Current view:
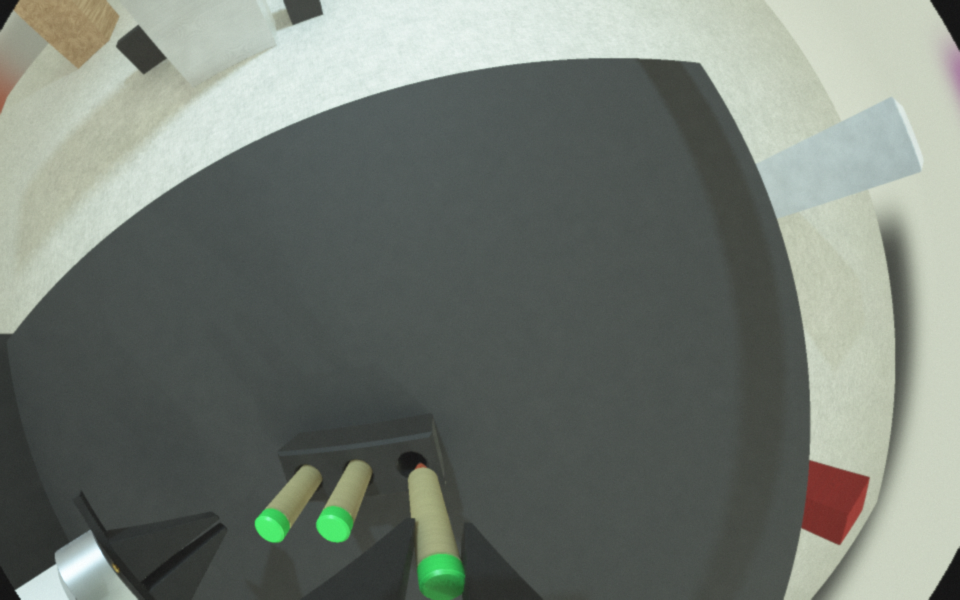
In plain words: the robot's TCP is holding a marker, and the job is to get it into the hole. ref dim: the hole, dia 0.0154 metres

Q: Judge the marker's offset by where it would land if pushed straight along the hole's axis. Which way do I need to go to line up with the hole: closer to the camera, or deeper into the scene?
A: Deeper into the scene.
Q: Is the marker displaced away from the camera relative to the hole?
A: No
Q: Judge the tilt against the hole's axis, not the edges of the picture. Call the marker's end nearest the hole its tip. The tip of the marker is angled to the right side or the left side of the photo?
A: It is angled to the left side.
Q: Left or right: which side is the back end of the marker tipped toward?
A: Right
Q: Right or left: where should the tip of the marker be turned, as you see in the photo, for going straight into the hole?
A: right
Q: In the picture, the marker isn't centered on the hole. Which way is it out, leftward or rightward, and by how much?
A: Rightward, 3.8 mm
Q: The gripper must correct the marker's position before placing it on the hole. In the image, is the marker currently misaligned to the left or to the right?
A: To the right
